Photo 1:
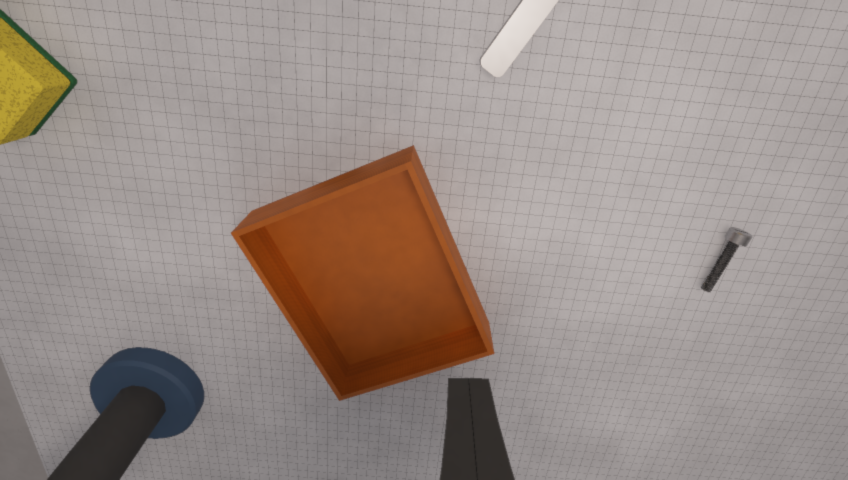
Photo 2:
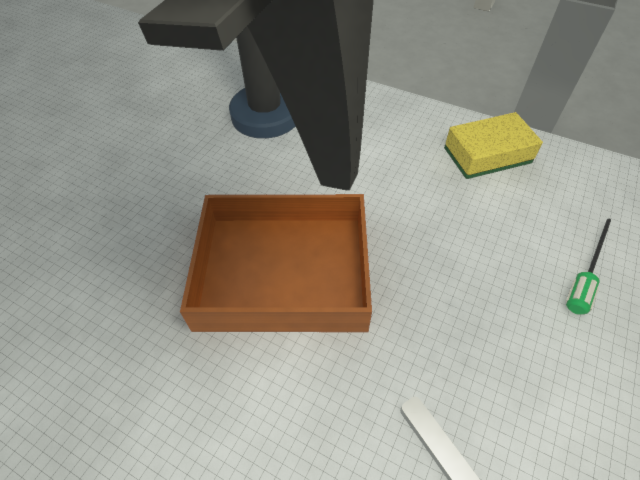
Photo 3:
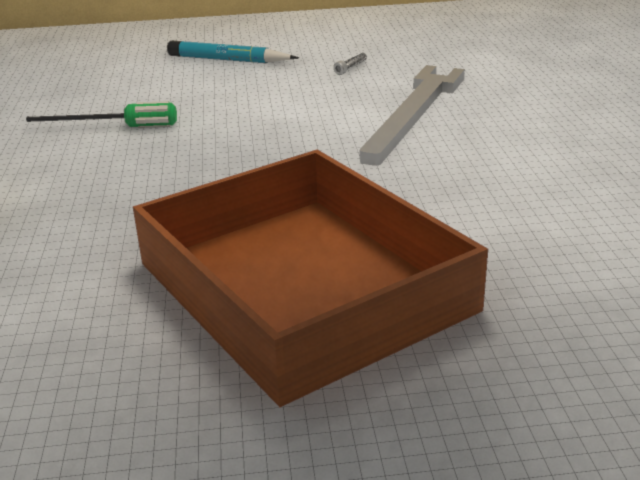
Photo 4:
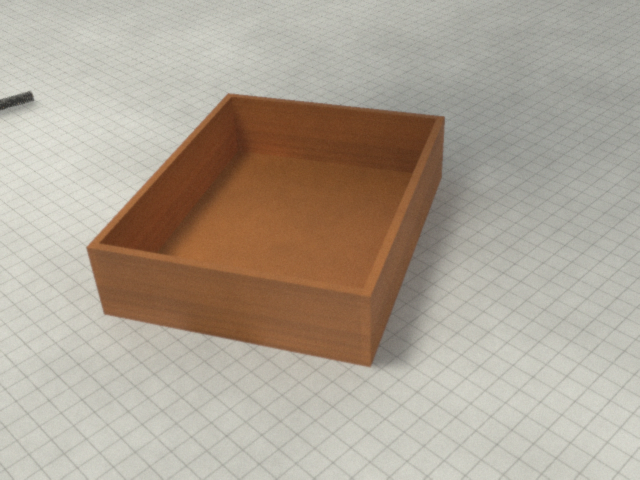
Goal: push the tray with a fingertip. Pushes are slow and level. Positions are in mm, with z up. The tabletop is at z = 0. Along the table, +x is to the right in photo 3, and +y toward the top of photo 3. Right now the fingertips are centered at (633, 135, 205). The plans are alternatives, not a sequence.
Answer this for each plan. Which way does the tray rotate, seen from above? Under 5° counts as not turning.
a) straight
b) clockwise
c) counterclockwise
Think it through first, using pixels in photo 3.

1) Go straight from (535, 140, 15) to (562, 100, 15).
Center of mass: (302, 267)
Path: (212, 194) to (249, 222)
The line of the push goes through the center of mass.
That leaves almost no lever to turn it.
Answer: a

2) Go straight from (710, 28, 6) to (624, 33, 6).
Center of mass: (302, 267)
Path: (514, 295) to (355, 294)
Looking along the push, its line passes 17 mm left of the center of mass.
Pushing on the left turns it clockwise.
Answer: b

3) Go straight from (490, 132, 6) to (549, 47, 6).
Center of mass: (302, 267)
Path: (143, 214) to (220, 284)
Looking along the push, its line passes 41 mm right of the center of mass.
Pushing on the right turns it counterclockwise.
Answer: c
